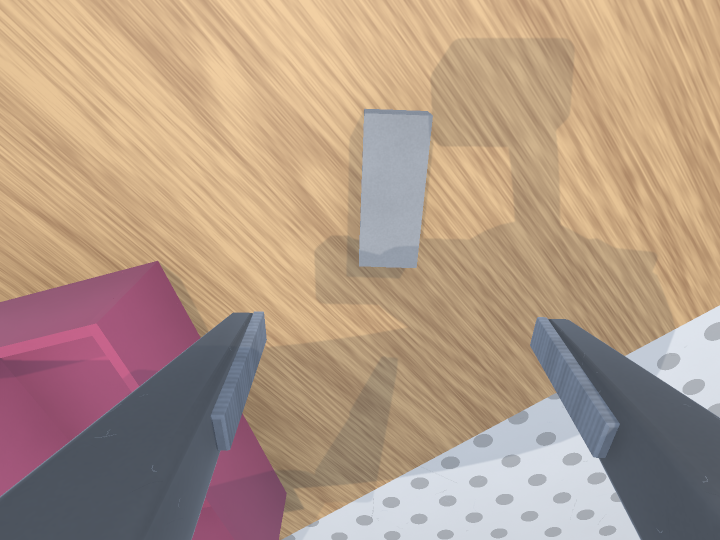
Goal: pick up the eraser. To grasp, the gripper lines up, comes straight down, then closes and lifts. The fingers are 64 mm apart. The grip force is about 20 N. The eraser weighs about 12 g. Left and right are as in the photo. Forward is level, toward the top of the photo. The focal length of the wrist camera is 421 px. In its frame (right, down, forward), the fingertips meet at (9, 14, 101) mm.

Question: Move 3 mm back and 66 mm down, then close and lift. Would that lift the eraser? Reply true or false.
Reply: true
